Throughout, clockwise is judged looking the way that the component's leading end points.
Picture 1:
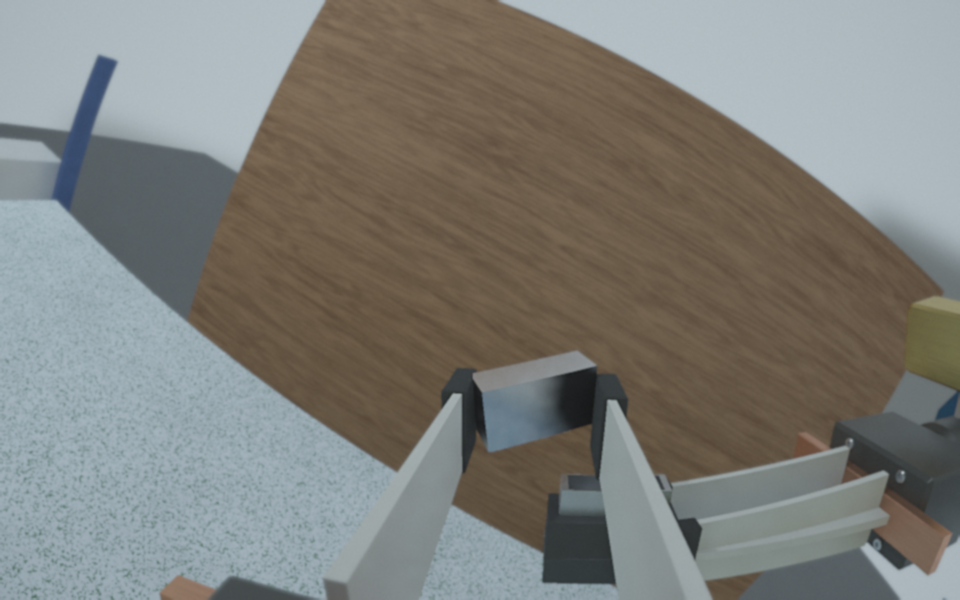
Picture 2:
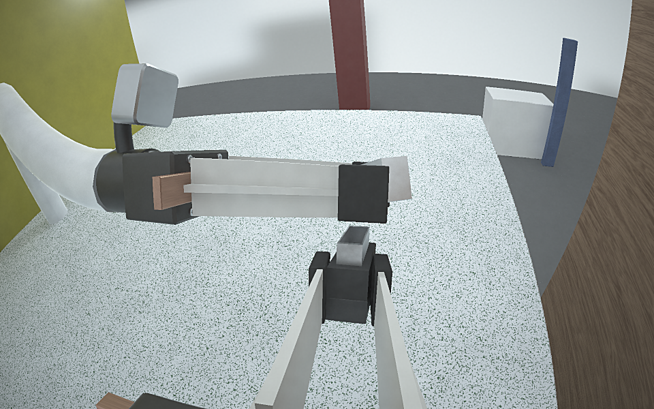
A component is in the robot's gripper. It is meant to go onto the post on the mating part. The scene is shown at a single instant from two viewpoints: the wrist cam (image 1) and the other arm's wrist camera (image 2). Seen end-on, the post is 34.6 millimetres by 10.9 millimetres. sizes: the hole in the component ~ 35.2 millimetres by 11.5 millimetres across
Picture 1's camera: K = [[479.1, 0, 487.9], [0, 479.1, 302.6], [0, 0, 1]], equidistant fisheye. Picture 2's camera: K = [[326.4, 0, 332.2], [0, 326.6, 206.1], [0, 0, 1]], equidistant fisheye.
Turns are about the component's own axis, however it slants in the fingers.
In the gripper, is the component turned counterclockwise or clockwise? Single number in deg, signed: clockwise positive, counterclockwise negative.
-24
